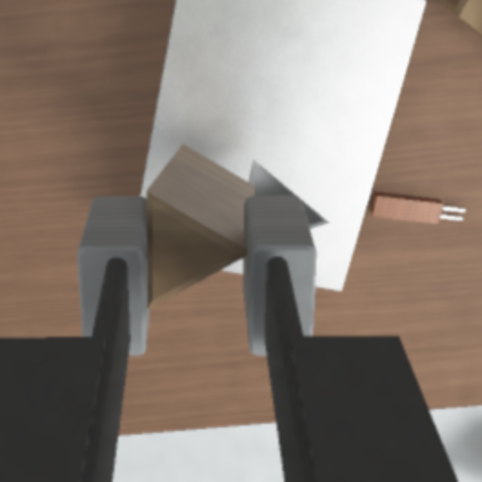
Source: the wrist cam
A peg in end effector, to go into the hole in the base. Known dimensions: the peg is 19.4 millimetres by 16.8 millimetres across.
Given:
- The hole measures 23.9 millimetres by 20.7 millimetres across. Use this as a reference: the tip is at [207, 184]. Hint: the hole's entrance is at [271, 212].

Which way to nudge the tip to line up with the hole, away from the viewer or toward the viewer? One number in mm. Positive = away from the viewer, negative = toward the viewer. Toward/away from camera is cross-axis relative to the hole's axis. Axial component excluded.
14.2
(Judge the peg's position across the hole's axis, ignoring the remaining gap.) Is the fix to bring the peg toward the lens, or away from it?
Away from the lens, 14.2 mm.
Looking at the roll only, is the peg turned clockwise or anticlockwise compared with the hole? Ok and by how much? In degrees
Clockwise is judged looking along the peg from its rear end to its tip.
anticlockwise, 11.2°
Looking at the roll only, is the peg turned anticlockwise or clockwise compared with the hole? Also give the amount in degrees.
anticlockwise, 11.2°
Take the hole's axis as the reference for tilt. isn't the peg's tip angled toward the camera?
no
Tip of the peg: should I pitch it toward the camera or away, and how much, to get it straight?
Toward, 13.5°
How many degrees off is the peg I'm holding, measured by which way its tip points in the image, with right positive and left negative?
2.5°
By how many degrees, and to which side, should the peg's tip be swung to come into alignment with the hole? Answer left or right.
2.5 degrees, left
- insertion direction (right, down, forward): [0.01, -0.37, 0.93]
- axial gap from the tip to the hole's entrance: 10.7 mm
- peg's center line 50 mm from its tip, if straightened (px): [210, 288]
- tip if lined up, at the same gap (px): [275, 230]
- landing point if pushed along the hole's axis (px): [206, 167]
